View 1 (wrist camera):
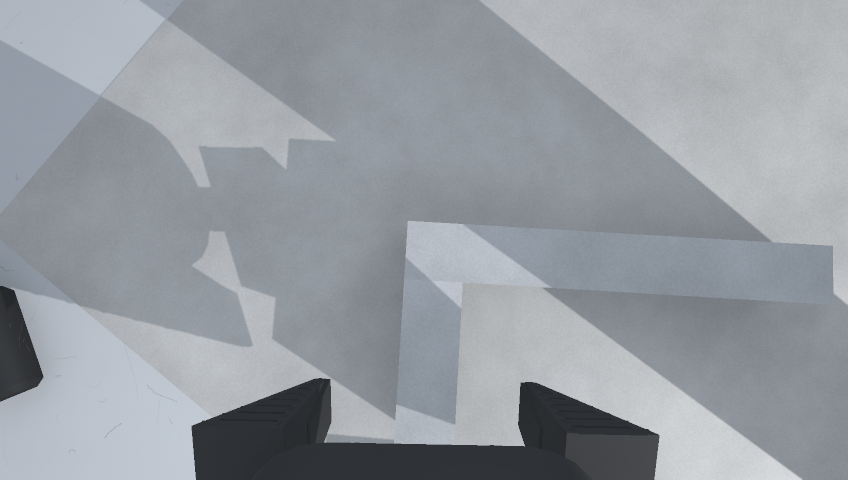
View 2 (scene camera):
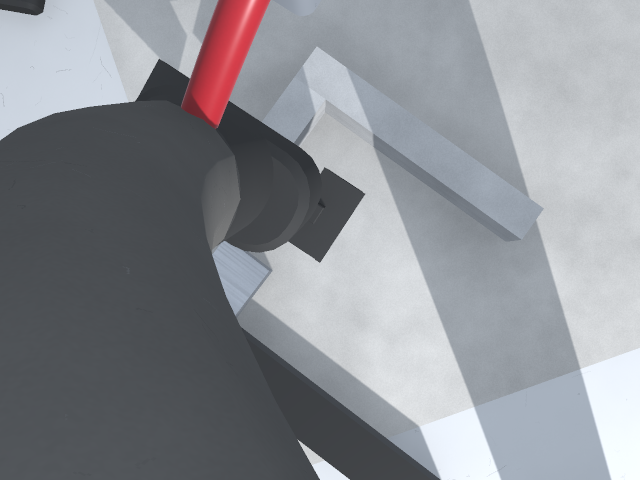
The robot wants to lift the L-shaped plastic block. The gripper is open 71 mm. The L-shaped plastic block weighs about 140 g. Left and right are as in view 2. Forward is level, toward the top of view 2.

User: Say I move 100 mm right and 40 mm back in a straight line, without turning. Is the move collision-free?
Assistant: No.
